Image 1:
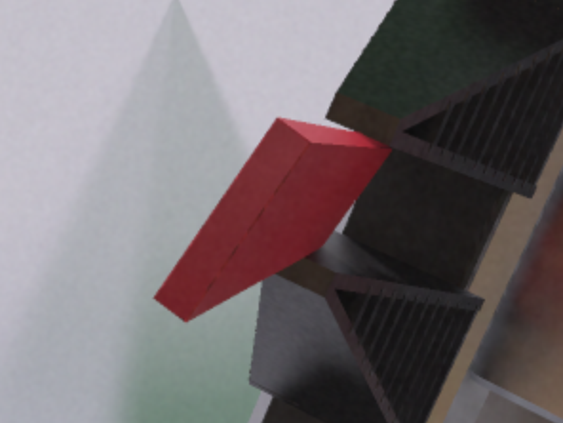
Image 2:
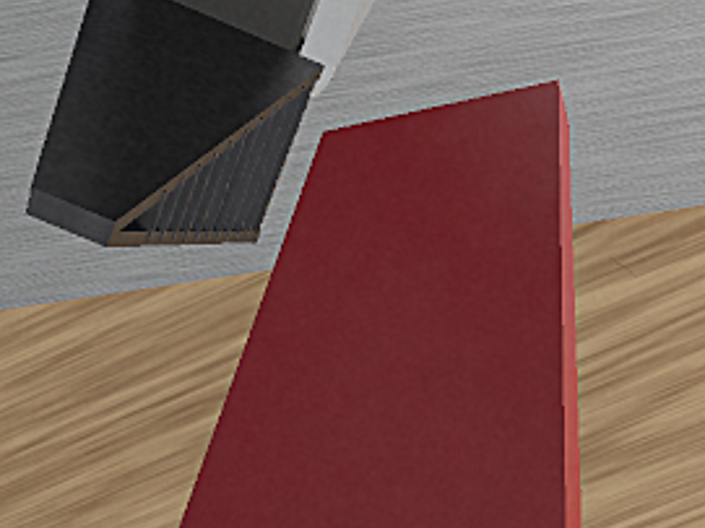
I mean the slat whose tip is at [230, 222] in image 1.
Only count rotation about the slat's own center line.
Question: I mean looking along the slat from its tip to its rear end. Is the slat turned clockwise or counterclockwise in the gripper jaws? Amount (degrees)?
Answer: clockwise, 13°
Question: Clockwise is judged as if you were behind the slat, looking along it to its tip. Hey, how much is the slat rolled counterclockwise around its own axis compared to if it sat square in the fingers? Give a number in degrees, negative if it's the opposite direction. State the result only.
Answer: 13
